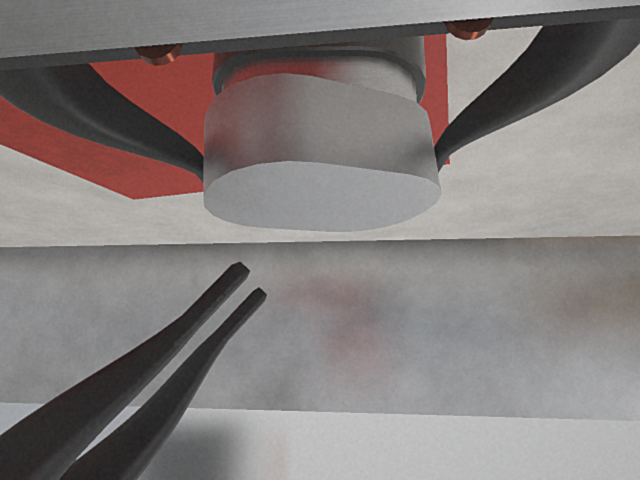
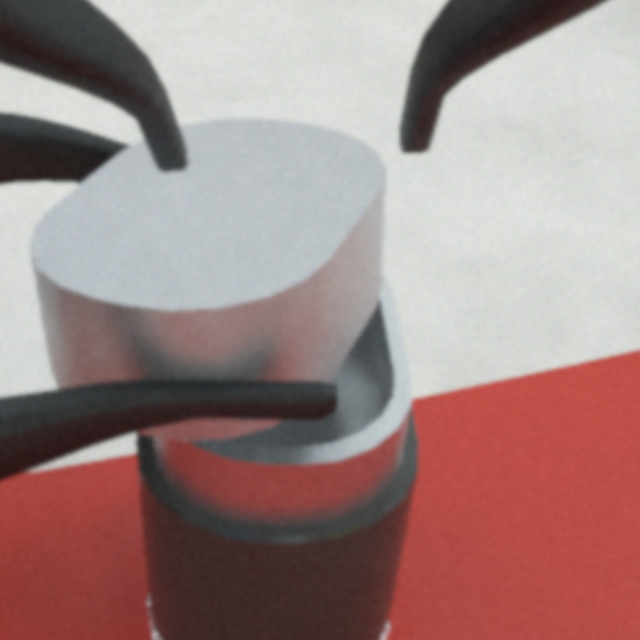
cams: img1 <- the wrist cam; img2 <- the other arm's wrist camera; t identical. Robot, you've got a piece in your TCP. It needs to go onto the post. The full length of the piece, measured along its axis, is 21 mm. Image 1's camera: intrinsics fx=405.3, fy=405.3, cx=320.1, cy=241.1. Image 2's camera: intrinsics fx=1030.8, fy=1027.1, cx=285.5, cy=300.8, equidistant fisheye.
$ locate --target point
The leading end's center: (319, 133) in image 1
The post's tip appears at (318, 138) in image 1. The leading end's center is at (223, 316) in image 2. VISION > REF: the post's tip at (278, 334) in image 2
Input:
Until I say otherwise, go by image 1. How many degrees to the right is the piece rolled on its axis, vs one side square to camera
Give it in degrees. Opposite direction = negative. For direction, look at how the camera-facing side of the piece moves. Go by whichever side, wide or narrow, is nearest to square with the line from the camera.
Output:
+25
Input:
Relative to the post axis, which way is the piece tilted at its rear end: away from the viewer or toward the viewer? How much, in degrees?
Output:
Toward, 3 degrees
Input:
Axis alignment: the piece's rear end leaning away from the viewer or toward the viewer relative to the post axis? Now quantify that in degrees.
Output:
Toward, 3 degrees
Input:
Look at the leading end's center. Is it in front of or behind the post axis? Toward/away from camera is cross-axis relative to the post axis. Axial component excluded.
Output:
In front
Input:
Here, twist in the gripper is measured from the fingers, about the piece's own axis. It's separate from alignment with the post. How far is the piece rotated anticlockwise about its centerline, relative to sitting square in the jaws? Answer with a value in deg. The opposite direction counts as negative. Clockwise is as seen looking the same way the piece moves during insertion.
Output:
-25
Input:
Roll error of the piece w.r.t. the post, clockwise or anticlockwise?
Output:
Clockwise
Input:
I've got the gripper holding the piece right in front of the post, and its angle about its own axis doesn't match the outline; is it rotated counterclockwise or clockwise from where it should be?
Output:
It's rotated 25° clockwise from where it should be.
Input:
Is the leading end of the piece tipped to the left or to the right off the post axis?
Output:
Left
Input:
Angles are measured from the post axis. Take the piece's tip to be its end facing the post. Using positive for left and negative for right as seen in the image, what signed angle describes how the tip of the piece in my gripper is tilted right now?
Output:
4°
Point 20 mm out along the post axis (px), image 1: (318, 201)
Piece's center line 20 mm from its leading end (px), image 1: (324, 200)
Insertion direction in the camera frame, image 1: [0.01, -0.98, 0.22]
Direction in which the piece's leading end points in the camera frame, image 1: [-0.07, -0.96, 0.27]
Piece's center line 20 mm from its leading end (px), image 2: (216, 203)
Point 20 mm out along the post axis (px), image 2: (283, 229)
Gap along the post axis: 3 mm
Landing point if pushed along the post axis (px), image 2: (223, 331)
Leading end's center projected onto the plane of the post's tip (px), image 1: (319, 123)
